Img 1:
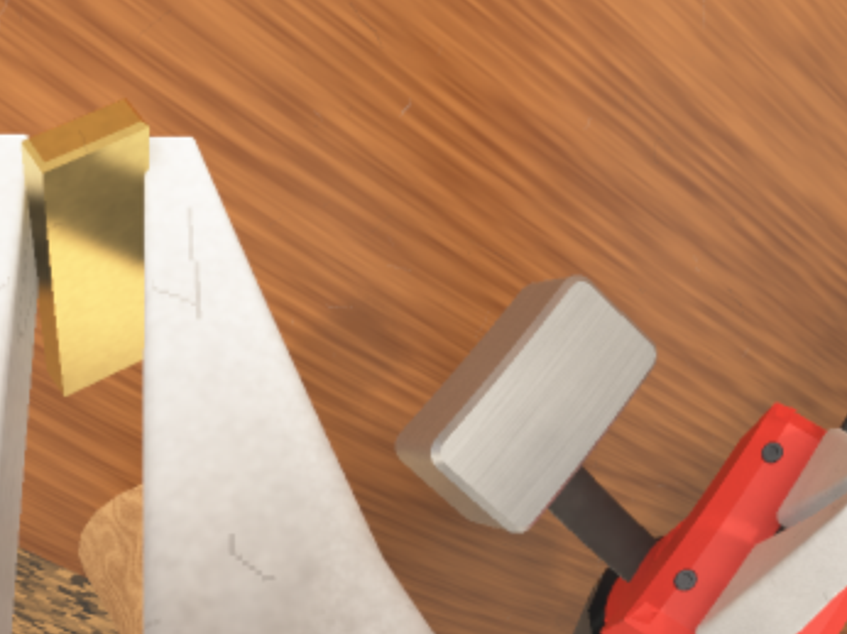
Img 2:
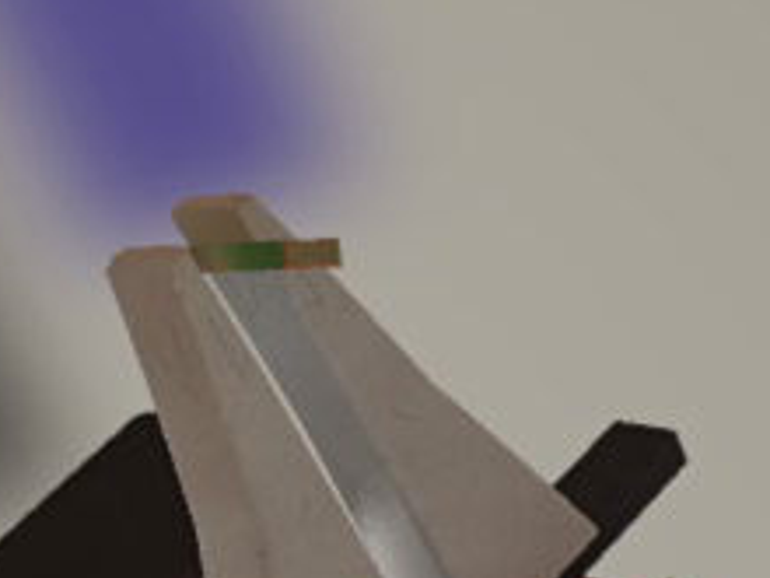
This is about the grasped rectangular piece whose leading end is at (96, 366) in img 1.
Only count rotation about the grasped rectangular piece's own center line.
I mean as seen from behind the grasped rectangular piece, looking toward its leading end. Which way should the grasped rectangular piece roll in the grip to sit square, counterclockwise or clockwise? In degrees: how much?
31° clockwise
